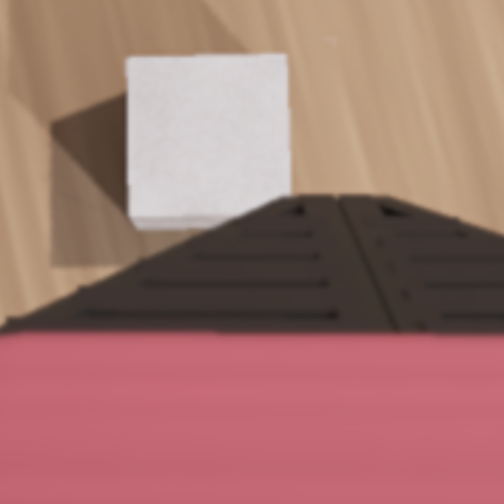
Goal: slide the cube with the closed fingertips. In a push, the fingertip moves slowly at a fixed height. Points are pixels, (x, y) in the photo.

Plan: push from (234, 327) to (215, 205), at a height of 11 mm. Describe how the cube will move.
It slides along with almost no turn.
